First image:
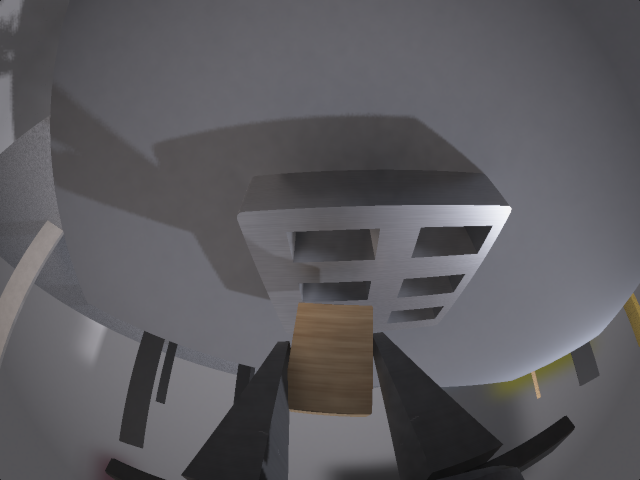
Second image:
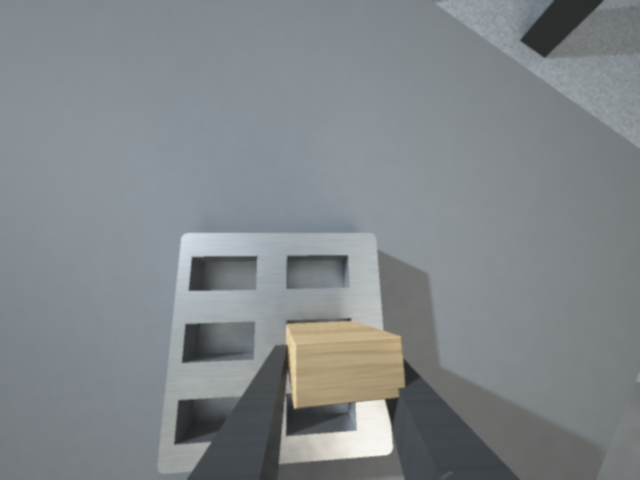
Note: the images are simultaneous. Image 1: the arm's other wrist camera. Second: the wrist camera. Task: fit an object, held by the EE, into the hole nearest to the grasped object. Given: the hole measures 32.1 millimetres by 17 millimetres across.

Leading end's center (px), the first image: (335, 312)
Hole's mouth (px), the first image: (334, 292)
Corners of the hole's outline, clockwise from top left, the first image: (298, 283), (371, 280), (367, 299), (302, 301)
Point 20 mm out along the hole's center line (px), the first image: (336, 332)
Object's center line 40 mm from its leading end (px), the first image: (328, 403)
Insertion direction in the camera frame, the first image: [0.01, -0.73, 0.68]
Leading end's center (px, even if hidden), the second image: (321, 341)
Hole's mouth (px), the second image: (319, 337)
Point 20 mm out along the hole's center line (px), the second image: (324, 345)
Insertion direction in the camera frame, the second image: [-0.09, 0.23, 0.97]
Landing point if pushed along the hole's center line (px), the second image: (319, 337)
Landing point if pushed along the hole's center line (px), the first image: (334, 292)
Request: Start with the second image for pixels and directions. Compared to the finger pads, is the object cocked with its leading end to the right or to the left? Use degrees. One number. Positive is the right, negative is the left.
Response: -9
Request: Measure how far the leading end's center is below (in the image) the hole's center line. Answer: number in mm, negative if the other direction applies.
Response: 0.0
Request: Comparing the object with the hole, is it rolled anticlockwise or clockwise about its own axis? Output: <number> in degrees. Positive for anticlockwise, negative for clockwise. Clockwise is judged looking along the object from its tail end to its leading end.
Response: 0
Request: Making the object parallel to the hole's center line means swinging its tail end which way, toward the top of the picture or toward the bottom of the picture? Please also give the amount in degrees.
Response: Up, 1 deg
